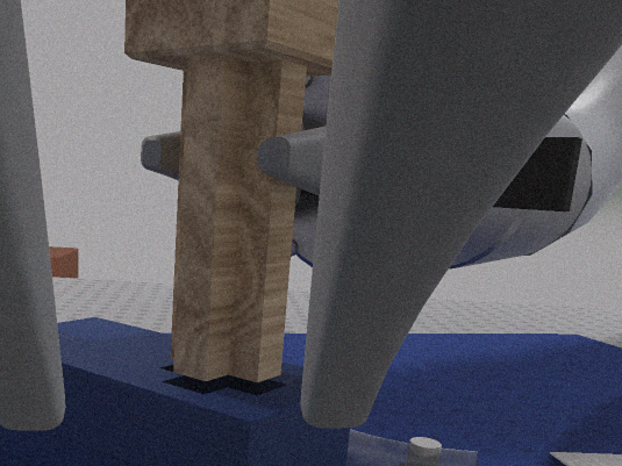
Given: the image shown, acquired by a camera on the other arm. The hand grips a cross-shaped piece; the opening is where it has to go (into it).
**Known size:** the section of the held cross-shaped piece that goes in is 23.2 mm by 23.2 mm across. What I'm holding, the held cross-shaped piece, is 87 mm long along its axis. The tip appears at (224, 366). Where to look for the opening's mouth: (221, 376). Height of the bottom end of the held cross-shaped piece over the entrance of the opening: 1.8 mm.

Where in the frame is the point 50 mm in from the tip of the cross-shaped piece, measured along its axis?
(239, 122)
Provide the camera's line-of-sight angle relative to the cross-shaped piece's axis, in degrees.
75 degrees
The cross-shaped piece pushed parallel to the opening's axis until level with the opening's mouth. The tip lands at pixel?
(223, 374)
